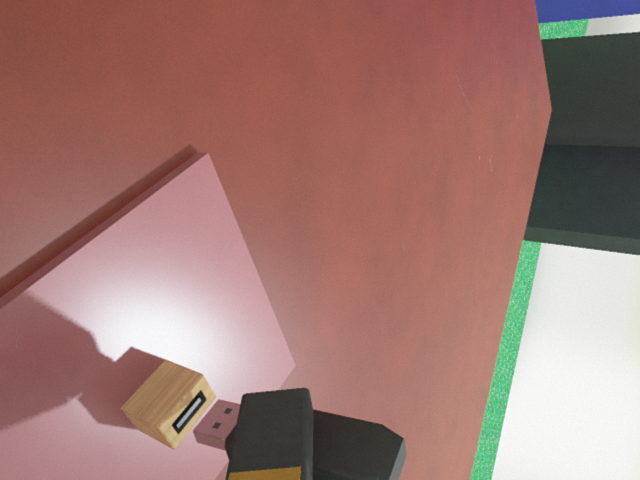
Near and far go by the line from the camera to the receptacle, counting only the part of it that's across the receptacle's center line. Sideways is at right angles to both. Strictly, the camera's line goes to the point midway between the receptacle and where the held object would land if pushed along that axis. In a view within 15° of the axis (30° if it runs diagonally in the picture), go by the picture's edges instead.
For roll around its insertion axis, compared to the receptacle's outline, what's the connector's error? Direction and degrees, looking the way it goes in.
Clockwise 11°
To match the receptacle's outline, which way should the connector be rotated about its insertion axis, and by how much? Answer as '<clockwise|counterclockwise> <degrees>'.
counterclockwise 11
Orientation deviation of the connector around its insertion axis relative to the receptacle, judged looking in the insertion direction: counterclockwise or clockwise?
clockwise
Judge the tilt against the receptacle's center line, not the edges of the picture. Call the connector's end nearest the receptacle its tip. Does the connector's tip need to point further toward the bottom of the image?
No
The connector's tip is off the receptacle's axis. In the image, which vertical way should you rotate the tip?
Up
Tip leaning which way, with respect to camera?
Toward the camera.
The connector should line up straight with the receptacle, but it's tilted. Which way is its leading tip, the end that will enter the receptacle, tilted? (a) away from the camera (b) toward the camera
b
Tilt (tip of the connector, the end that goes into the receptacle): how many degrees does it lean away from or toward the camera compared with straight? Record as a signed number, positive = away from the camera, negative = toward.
-3°
